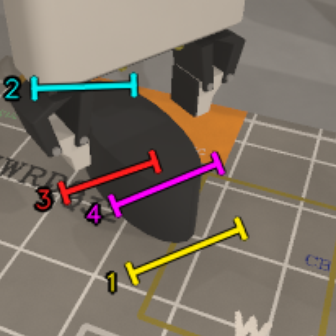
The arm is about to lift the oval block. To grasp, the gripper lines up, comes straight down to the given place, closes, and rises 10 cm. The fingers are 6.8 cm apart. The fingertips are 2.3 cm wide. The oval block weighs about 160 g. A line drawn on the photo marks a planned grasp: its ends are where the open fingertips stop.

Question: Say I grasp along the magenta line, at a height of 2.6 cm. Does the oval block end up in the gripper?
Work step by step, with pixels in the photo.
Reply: Open fingertips: (114, 205) and (217, 163)
Way in: clear.
The fingers overlap it by 1.7 cm from their tips.
Width at the pads: 4.2 cm
Once gripped, the pads press on it about 10° from head-on.
Weight: about 160 g
Center of mass: (134, 156), 3.3 cm horizontally from the middle of where it's gripped
The pads can hold that.
Answer: Yes.
